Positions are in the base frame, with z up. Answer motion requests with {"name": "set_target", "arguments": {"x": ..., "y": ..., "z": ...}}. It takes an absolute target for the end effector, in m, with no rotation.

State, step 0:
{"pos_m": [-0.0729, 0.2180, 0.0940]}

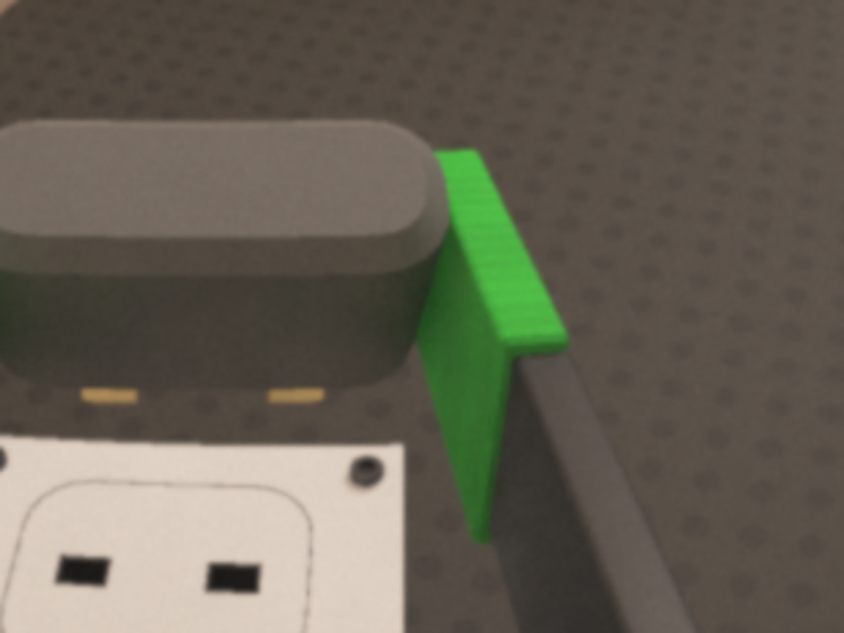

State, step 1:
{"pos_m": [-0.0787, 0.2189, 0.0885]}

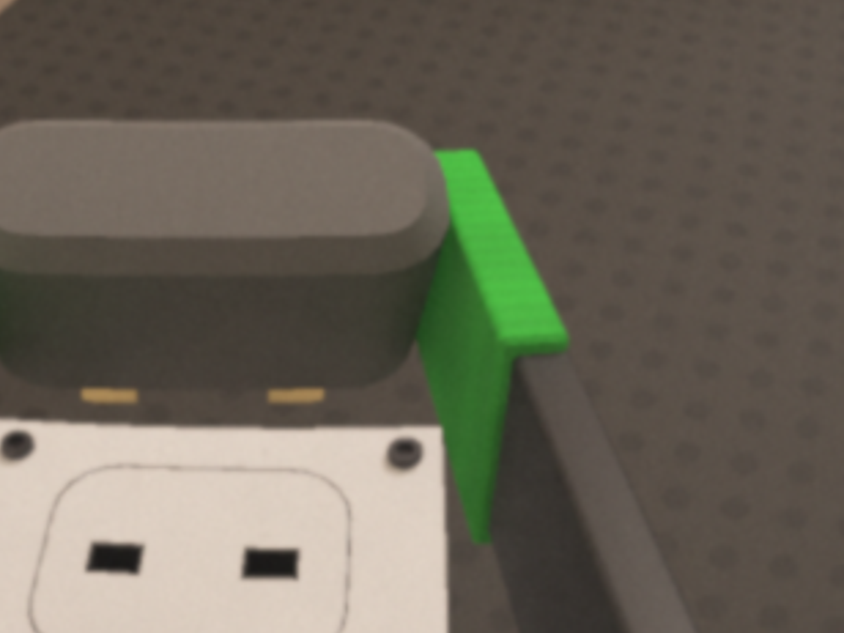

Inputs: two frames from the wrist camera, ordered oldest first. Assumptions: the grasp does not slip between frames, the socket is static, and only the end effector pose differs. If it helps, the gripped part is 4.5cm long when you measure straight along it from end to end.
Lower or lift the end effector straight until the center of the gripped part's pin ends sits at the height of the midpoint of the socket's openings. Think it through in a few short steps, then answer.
Now at [-0.0787, 0.2189, 0.0885]
Move by [0.0000, 0.0000, -0.0374]
x: -0.0787 + 0.0000 = -0.0787
y: 0.2189 + 0.0000 = 0.2189
z: 0.0885 - 0.0374 = 0.0511
So: {"name": "set_target", "arguments": {"x": -0.0787, "y": 0.2189, "z": 0.0511}}
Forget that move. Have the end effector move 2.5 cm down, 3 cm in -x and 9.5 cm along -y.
{"name": "set_target", "arguments": {"x": -0.1087, "y": 0.1239, "z": 0.0635}}
